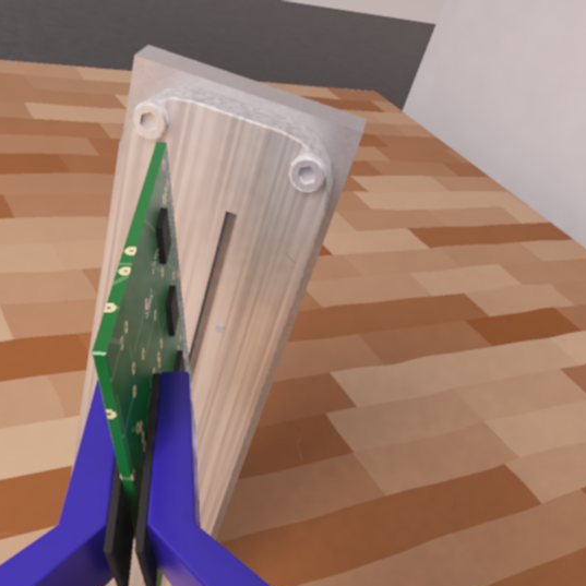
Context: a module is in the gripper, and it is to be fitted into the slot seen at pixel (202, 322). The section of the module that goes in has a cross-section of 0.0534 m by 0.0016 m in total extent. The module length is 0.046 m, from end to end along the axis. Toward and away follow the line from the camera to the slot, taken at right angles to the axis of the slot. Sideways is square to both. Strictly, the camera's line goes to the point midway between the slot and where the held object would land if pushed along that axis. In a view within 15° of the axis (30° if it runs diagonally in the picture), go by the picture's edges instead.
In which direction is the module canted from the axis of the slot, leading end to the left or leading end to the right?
Left

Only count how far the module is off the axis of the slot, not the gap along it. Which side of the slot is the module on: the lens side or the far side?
the lens side

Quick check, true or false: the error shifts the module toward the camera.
True

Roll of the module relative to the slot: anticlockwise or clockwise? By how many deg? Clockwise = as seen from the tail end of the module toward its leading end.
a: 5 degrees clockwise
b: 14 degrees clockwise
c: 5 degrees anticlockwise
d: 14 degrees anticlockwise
d

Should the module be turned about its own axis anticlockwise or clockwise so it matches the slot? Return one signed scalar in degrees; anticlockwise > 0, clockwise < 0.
-14

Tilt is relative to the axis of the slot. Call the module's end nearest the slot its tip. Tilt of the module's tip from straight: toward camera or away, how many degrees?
Toward, 4°

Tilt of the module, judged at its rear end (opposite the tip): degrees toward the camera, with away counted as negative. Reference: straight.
-4°

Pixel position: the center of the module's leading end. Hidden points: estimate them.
(176, 284)

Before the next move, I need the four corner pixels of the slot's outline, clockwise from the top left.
(225, 211), (236, 214), (183, 412), (174, 409)

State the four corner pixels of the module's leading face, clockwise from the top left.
(156, 145), (167, 145), (191, 388), (183, 388)

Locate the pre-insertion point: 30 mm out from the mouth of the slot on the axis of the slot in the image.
(162, 405)

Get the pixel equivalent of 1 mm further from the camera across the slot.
3.7

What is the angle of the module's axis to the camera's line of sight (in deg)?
39

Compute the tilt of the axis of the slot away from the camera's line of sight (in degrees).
36

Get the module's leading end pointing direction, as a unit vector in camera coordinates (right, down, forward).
[0.06, -0.72, 0.69]

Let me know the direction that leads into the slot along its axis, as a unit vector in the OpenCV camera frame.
[0.20, -0.59, 0.78]

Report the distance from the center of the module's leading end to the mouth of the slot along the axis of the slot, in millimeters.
24.1

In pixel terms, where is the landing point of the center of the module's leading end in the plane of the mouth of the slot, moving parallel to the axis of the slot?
(210, 226)

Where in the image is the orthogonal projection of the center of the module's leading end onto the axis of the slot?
(171, 387)

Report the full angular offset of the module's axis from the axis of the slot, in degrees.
12
